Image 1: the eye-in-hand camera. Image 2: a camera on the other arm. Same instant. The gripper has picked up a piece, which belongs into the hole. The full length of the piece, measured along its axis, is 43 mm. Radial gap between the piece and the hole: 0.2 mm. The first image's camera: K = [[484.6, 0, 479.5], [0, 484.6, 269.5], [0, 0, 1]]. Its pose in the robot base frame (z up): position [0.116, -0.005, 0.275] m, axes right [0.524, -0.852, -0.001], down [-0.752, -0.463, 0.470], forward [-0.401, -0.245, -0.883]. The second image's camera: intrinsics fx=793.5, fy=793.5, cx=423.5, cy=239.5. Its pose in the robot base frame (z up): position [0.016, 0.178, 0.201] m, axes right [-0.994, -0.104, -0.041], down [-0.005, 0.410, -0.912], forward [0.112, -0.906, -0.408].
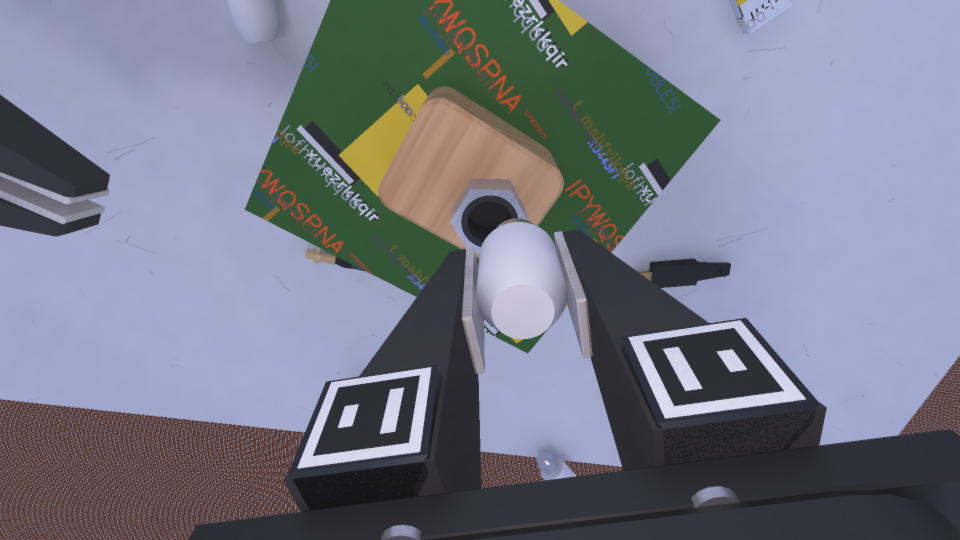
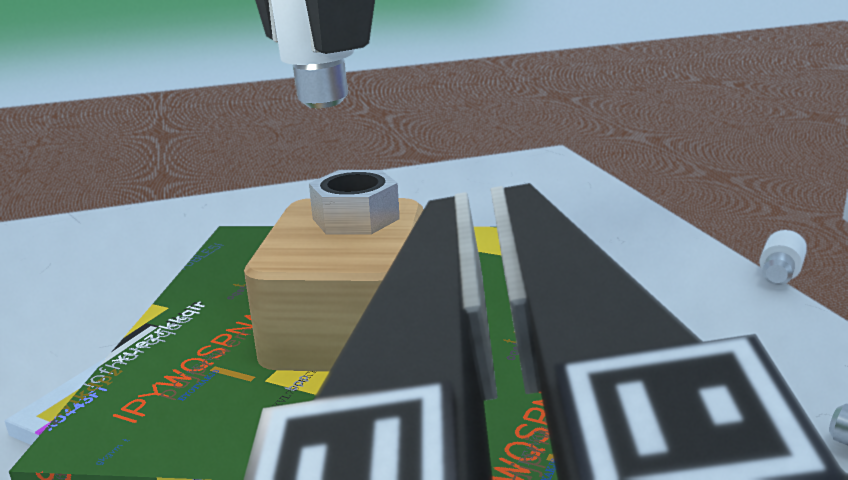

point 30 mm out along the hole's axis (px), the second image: (344, 82)
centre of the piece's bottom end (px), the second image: (324, 102)
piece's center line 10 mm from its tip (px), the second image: (319, 68)
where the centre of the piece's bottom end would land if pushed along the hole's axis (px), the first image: (511, 210)

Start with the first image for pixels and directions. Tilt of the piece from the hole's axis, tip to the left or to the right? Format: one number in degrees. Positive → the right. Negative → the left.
2
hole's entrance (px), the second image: (352, 182)
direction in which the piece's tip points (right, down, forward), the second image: [0.08, 0.89, 0.46]
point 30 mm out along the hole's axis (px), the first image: (491, 262)
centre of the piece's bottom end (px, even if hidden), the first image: (516, 239)
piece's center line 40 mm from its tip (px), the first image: (522, 306)
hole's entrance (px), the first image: (489, 222)

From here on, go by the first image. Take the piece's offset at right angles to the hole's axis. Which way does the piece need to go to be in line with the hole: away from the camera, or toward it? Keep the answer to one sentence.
It needs to go away from the camera.

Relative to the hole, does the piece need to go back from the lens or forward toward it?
Back from the lens, 3.4 mm.
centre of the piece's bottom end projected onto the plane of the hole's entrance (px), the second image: (331, 178)
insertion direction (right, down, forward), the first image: [0.00, -0.47, 0.88]

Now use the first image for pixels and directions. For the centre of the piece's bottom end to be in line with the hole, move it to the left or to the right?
left

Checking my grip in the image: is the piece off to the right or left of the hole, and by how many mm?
Right, 7.8 mm

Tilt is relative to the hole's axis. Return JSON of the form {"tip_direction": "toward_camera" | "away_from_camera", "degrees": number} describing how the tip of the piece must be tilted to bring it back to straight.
{"tip_direction": "toward_camera", "degrees": 3}

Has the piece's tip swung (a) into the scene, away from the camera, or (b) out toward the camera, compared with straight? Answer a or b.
a

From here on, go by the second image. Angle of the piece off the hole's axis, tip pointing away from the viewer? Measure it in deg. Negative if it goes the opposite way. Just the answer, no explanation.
3

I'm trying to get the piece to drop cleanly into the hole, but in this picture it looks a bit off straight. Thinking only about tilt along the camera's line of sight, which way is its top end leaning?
Toward the camera
